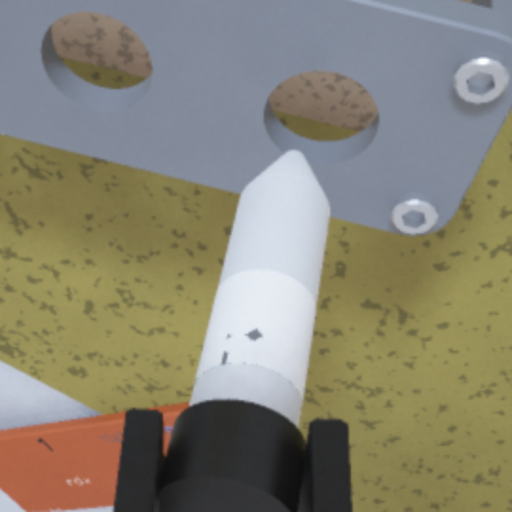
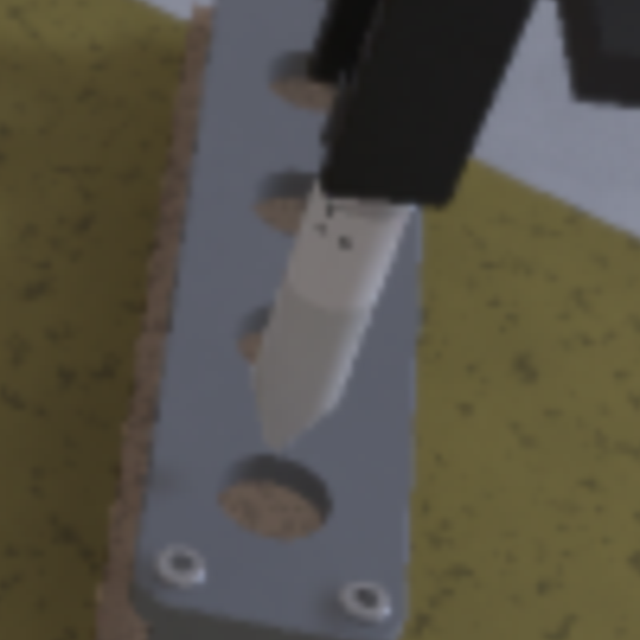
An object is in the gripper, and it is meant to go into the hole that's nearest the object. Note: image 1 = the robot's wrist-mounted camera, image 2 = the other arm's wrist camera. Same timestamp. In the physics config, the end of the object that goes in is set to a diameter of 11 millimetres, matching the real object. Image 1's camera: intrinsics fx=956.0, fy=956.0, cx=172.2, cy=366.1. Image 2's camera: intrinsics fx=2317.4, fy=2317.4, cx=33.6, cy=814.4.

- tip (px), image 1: x=293, y=159
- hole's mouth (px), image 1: x=320, y=119
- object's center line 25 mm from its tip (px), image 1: x=266, y=297
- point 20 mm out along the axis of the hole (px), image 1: x=301, y=226
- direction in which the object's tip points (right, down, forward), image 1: [0.20, -0.75, 0.63]
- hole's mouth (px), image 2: x=274, y=496
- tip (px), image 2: x=275, y=442
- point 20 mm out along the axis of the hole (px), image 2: x=309, y=379
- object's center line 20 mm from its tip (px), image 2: x=318, y=320
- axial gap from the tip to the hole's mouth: 7.0 mm
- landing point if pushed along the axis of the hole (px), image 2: x=263, y=482
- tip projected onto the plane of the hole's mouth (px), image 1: x=300, y=124

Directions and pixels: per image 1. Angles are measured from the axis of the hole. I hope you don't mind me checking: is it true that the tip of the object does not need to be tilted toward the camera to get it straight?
No

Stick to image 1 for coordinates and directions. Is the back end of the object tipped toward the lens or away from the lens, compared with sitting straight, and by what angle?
Toward the lens, 3°

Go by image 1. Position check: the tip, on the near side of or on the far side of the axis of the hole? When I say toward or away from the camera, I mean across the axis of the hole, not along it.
far side

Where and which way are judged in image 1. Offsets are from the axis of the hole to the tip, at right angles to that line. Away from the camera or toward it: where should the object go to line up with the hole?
Toward it
